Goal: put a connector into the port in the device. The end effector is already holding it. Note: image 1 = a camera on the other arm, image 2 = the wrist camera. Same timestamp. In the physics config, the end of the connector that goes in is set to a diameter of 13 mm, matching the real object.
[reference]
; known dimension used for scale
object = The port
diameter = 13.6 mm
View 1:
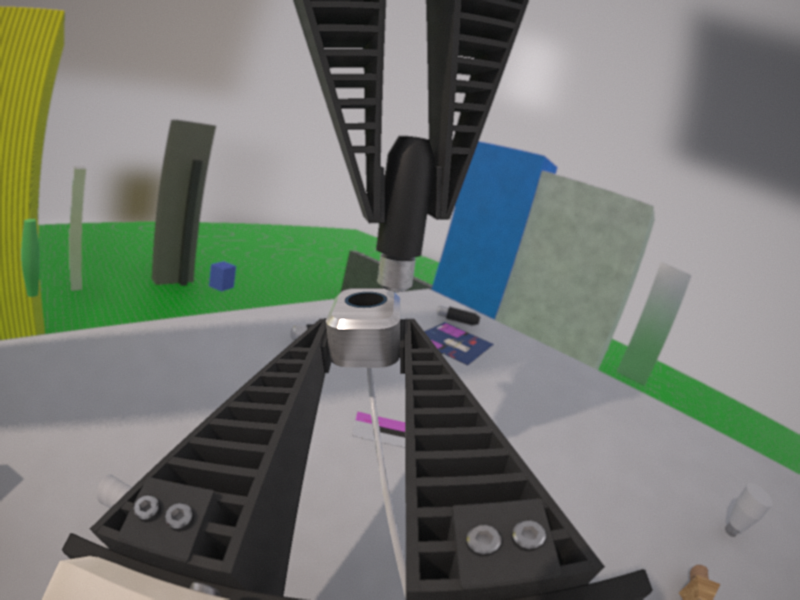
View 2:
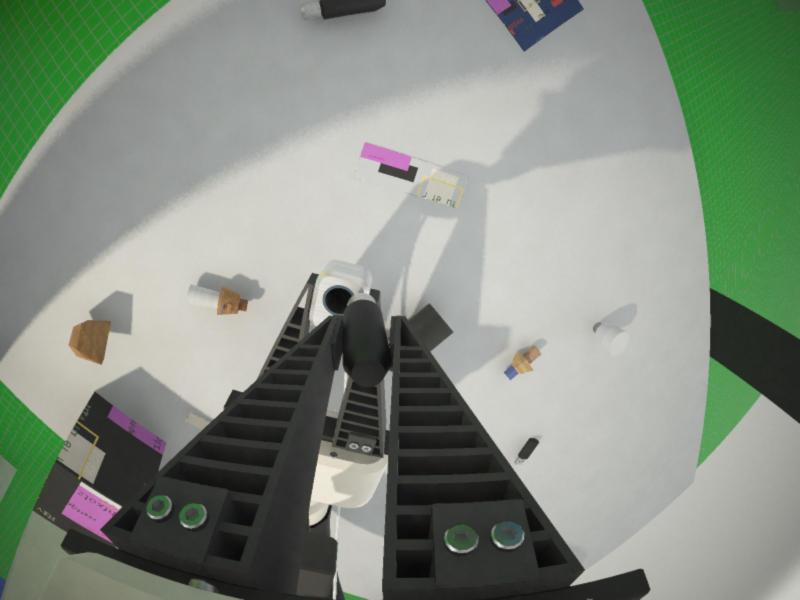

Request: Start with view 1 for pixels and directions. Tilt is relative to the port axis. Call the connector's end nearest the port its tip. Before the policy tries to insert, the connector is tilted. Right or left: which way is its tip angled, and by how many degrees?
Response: Left, 8 degrees
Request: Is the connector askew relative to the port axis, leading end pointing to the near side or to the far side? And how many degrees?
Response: 3 degrees to the near side
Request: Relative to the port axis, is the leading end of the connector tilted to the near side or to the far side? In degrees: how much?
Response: 3 degrees to the near side
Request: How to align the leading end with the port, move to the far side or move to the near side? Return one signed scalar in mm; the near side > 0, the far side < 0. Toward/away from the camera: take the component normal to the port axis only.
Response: 2
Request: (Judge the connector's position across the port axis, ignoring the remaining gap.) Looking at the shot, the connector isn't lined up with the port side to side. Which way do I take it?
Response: Left
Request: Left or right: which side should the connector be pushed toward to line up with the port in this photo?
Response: left
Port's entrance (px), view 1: [365, 299]
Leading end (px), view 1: [394, 287]
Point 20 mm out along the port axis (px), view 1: [364, 247]
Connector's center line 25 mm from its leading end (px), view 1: [402, 222]
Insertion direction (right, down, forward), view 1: [0.00, 0.92, 0.40]
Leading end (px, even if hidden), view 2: [361, 304]
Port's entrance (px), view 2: [339, 301]
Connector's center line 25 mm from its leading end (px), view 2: [363, 329]
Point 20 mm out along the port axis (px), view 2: [331, 321]
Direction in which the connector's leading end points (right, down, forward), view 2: [-0.14, -0.41, 0.90]
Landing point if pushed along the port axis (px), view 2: [362, 301]
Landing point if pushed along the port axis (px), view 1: [394, 296]
